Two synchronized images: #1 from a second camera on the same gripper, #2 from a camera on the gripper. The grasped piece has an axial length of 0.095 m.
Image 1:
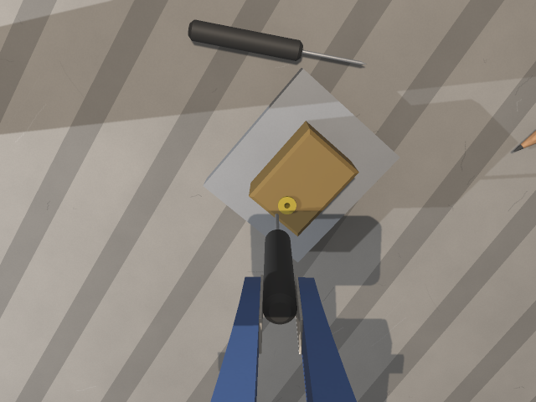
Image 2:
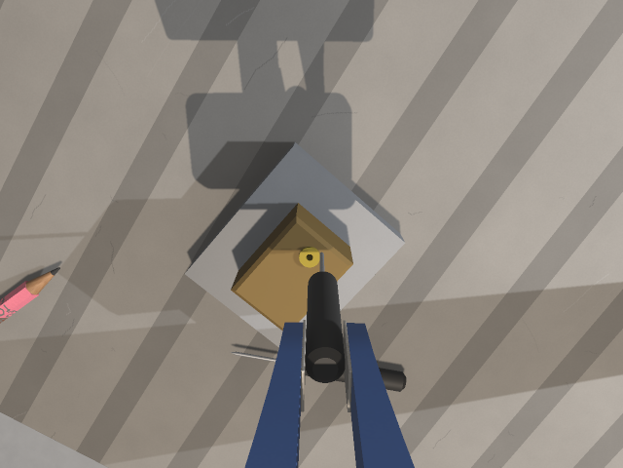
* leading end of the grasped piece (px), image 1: (276, 213)
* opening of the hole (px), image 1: (287, 205)
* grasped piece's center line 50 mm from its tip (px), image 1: (278, 253)
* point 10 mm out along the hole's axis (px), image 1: (287, 212)
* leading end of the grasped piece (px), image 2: (321, 252)
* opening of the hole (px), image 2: (309, 257)
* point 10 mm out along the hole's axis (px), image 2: (309, 265)
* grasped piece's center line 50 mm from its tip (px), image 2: (323, 299)
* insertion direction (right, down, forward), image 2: [0.01, -0.28, 0.96]
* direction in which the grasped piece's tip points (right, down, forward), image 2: [0.01, -0.29, 0.96]
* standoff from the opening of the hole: 2.7 mm
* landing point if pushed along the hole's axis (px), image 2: (321, 250)
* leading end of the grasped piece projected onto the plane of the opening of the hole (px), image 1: (276, 211)
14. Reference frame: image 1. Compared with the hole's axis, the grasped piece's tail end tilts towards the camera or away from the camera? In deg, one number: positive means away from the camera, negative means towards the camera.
-1
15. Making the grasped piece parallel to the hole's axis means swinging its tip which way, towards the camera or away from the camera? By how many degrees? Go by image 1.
towards, 1 degree
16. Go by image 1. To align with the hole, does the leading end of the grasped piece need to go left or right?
right
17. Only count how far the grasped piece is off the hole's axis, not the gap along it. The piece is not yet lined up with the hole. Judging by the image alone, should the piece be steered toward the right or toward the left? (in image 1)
Toward the right
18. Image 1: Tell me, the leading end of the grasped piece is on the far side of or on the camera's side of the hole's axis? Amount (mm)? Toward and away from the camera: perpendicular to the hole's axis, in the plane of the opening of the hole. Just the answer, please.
far side, 2.8 mm
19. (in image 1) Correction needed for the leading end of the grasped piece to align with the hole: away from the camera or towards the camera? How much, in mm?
towards, 2.8 mm
